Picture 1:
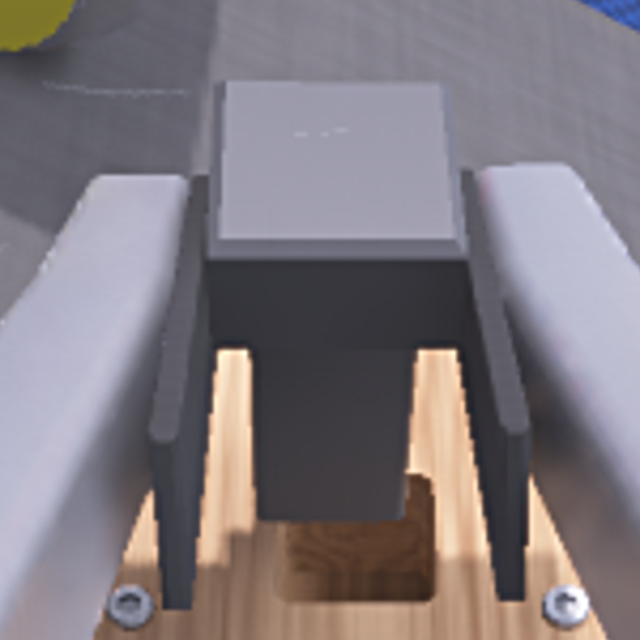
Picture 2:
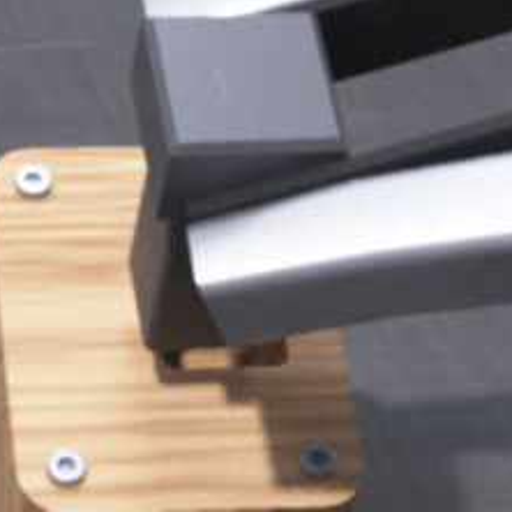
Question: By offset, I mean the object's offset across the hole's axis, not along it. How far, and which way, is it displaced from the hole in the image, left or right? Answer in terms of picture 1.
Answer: 2.5 mm left

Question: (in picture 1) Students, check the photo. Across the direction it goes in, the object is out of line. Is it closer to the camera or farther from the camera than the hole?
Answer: Farther

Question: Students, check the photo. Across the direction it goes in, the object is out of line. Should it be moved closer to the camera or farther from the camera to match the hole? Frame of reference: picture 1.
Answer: Closer

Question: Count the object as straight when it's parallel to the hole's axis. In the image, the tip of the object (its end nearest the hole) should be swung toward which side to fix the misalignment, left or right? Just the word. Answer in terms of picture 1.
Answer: right

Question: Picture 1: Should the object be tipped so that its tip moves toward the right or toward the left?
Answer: Its tip should move toward the right.
